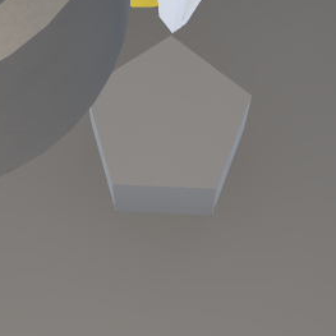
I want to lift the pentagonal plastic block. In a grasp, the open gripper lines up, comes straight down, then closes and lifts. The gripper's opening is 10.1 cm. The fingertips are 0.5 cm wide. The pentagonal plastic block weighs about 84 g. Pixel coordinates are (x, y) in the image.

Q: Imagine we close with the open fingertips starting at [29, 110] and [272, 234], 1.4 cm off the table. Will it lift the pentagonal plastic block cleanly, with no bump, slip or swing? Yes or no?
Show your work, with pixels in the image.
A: Way in: clear.
The fingers overlap it by 2.7 cm from their tips.
Width at the pads: 5.1 cm
Once gripped, the pads press on it about 20° from head-on.
Weight: about 84 g
Center of mass: [166, 134], 1.4 cm horizontally from the middle of where it's gripped
The pads can hold that.
Answer: Yes
